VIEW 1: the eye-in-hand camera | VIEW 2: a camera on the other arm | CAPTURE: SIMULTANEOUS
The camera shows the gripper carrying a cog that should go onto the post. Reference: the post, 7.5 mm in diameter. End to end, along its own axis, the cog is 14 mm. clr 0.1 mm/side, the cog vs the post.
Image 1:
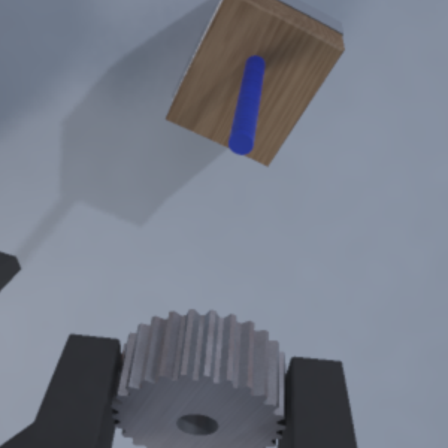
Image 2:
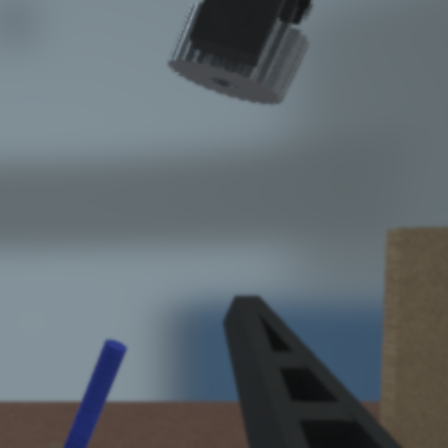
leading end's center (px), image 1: (203, 363)
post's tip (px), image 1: (240, 144)
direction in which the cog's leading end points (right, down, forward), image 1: [0.11, -0.77, 0.63]
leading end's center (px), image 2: (223, 83)
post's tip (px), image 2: (116, 344)
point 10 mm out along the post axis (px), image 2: (127, 317)
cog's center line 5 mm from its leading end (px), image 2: (231, 64)
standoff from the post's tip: 81.2 mm
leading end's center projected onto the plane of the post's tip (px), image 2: (118, 344)
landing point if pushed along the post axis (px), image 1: (243, 146)
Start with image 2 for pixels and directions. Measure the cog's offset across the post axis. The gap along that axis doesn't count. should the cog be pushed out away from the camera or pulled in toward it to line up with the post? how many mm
pulled in toward the camera, 0.8 mm
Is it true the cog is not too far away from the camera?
No
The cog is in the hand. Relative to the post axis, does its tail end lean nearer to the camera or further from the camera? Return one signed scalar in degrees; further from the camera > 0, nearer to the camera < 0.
4
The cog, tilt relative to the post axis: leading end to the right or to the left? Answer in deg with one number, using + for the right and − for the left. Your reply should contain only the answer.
-2
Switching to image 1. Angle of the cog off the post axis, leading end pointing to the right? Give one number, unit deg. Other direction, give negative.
-4
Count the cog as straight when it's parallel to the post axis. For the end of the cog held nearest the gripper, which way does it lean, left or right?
right
